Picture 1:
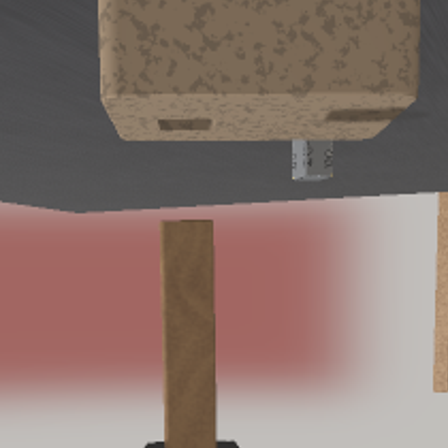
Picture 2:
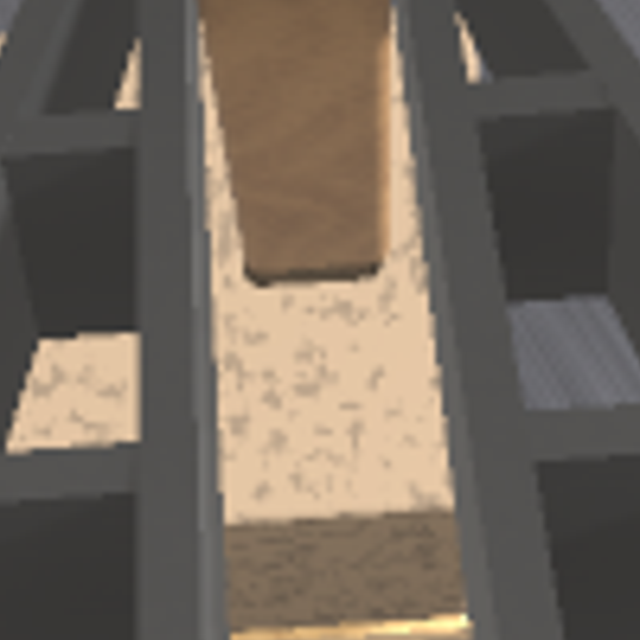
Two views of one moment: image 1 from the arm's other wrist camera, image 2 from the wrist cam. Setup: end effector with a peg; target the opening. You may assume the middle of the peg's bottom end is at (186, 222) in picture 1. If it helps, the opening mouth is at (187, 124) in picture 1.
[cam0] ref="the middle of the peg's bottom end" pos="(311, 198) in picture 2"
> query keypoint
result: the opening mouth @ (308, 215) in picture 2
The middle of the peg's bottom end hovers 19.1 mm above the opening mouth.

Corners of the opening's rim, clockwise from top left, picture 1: (157, 119), (215, 118), (214, 130), (160, 130)
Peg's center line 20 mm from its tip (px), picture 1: (188, 326)
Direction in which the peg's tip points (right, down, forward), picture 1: [-0.02, -0.99, -0.14]
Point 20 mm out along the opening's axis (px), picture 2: (302, 128)
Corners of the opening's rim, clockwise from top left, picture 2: (234, 153), (372, 143), (385, 278), (243, 288)
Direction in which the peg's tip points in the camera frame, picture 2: [0.07, 0.43, 0.90]
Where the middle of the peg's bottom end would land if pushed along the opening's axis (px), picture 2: (317, 276)
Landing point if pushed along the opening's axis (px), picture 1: (185, 119)
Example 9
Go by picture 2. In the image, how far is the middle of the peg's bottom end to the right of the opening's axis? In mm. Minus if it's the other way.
0
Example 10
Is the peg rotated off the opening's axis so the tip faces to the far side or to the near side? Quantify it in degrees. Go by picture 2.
0°
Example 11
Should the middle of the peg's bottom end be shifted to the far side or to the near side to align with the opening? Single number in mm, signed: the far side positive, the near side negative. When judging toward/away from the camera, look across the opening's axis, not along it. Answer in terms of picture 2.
5
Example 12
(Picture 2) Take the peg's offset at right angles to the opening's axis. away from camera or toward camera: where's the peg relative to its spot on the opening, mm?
toward camera, 5 mm
